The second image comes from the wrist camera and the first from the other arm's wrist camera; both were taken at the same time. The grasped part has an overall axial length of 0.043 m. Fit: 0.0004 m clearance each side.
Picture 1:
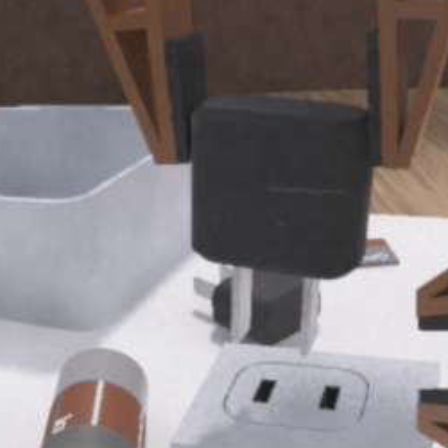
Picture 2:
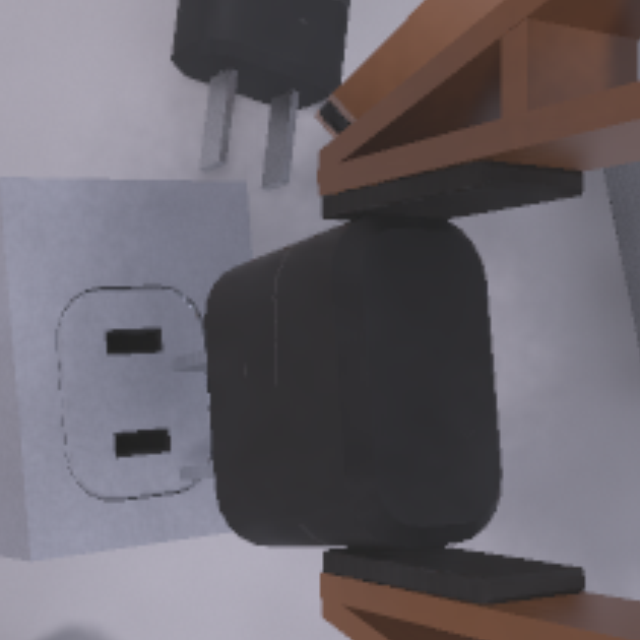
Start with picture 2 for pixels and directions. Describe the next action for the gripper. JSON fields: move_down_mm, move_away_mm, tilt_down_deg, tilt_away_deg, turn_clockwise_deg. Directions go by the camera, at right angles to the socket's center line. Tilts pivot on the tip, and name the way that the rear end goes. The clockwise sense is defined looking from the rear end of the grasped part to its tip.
{"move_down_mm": -3.8, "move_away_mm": -1.3, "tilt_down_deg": 4, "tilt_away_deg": 3, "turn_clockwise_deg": -3}

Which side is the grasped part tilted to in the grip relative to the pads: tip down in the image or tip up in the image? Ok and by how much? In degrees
Down, 6°

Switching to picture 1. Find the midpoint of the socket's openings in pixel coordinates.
(297, 394)

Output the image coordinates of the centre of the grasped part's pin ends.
(273, 342)

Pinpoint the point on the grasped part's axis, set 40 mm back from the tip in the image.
(284, 124)

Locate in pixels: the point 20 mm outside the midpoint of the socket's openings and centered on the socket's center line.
(294, 300)

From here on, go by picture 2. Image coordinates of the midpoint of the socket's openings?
(138, 392)

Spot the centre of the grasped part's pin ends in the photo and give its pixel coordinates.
(198, 418)

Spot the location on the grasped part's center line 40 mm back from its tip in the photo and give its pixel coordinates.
(409, 380)

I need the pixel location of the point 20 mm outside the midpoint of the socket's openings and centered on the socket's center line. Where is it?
(223, 383)

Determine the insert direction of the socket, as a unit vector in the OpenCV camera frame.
[-0.49, 0.03, 0.87]

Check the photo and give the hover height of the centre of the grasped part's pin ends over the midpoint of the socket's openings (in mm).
11.8 mm

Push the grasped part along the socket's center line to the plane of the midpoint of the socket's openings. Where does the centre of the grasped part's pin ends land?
(150, 421)

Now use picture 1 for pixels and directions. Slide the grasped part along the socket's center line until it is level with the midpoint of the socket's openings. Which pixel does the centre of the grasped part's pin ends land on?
(276, 395)

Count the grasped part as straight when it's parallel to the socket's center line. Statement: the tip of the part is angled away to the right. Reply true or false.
false

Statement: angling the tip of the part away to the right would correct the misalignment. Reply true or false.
true
